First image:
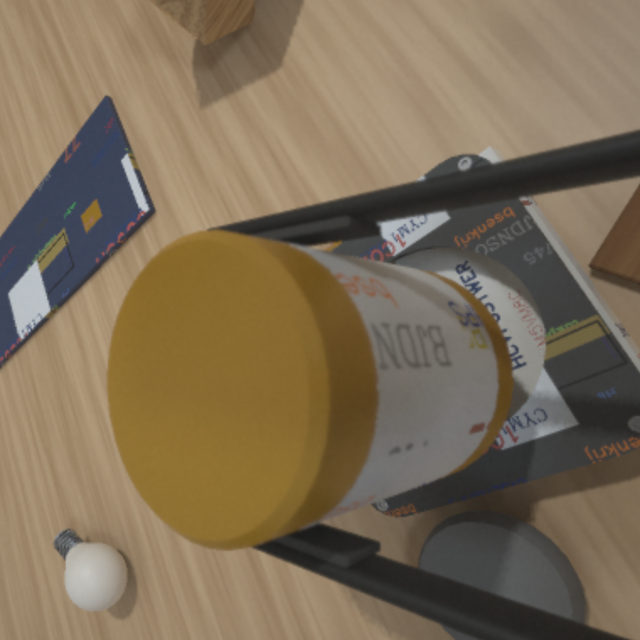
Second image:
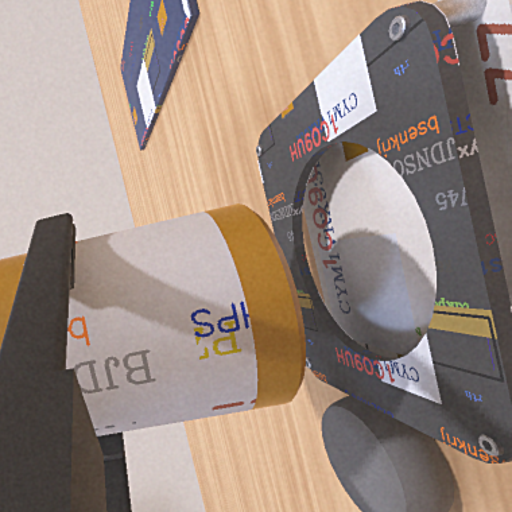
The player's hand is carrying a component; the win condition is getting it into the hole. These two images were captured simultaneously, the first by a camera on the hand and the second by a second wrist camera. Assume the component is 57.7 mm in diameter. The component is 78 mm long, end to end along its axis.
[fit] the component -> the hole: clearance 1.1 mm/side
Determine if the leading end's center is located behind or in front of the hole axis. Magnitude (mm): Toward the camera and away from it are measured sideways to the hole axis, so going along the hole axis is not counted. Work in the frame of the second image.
3.6 mm behind
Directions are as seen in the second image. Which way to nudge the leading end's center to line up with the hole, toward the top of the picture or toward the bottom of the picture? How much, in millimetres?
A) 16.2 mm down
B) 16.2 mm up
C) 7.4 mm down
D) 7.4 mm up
D
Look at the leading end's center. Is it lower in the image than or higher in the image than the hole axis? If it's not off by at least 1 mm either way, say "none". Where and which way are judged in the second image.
Lower
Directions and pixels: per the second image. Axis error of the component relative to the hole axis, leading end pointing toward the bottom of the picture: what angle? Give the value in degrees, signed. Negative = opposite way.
1.5
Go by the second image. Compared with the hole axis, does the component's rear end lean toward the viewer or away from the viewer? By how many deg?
1.4 degrees away
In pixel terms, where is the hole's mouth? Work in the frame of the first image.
(430, 343)
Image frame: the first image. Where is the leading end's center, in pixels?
(398, 373)
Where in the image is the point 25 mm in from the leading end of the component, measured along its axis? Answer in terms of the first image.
(347, 376)
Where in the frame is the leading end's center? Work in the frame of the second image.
(260, 301)
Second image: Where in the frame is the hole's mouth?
(346, 254)
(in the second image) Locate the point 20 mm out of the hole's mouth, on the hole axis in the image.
(272, 271)
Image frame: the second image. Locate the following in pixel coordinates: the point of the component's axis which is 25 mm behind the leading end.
(174, 318)
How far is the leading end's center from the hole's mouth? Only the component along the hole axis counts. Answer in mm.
24.1 mm
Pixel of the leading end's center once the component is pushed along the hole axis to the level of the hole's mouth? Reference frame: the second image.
(346, 281)
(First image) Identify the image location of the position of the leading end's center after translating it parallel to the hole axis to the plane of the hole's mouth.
(434, 370)
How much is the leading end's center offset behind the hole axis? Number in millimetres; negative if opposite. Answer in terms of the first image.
-0.5
